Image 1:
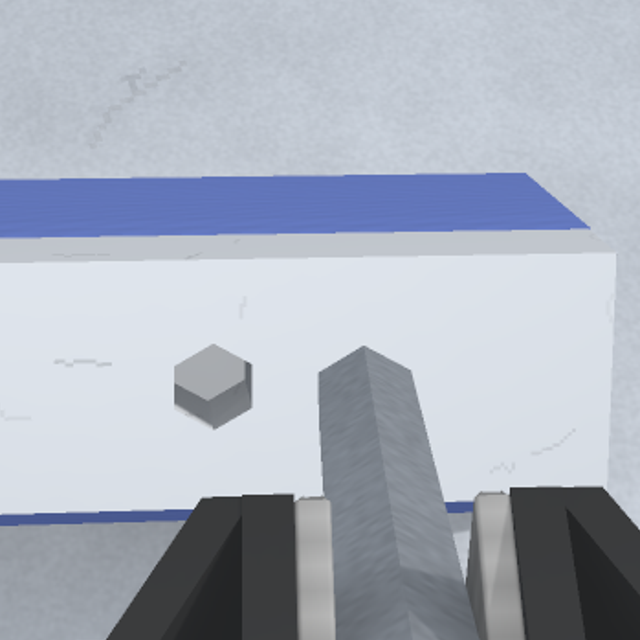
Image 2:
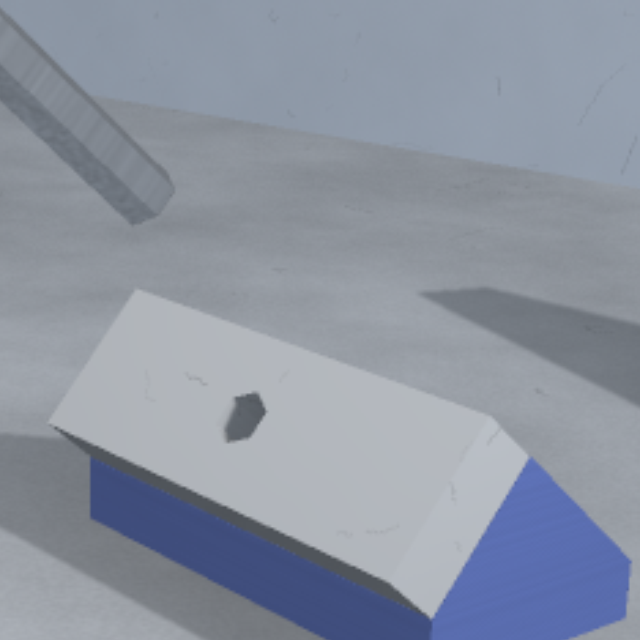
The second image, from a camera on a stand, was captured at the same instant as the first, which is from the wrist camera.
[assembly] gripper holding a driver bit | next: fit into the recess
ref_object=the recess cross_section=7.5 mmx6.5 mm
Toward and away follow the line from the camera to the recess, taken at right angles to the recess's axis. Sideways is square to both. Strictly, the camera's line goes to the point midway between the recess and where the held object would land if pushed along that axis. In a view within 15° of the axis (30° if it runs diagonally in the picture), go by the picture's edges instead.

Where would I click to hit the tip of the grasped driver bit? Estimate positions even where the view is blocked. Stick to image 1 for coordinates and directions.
(364, 396)
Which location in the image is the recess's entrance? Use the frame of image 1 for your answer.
(213, 387)
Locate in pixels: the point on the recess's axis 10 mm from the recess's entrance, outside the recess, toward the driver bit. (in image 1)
(221, 424)
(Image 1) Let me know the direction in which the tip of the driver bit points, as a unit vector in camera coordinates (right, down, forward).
[0.00, -0.17, 0.99]
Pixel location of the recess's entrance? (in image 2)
(241, 417)
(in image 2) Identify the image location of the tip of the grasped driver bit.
(152, 201)
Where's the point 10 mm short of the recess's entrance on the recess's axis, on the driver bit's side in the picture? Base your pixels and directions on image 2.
(193, 375)
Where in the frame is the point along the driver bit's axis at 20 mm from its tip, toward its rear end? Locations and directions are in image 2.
(26, 79)
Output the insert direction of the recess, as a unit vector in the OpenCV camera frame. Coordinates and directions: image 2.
[0.53, 0.50, 0.68]
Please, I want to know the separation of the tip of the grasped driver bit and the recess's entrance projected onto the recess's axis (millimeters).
35 mm
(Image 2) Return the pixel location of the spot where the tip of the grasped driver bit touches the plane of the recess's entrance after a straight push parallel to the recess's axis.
(326, 367)
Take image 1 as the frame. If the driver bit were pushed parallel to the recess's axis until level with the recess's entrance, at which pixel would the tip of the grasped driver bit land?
(307, 273)
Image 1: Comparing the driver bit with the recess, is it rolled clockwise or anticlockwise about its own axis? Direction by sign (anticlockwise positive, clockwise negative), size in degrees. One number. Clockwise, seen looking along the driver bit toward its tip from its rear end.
2
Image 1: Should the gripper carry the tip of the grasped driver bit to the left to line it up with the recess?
Yes
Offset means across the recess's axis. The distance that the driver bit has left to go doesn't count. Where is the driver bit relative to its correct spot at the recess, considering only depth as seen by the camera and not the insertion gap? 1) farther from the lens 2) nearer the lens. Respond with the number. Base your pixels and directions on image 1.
2
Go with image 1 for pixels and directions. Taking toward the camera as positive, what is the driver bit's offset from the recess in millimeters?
7 mm
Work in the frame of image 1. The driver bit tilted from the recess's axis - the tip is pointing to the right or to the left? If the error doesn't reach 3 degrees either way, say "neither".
Right
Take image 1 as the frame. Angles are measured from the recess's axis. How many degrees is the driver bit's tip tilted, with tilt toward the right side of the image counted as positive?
5°
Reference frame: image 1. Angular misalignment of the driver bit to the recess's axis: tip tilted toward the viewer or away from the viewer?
Away
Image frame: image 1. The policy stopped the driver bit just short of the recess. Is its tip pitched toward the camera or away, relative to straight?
Its tip is pitched away from the camera.
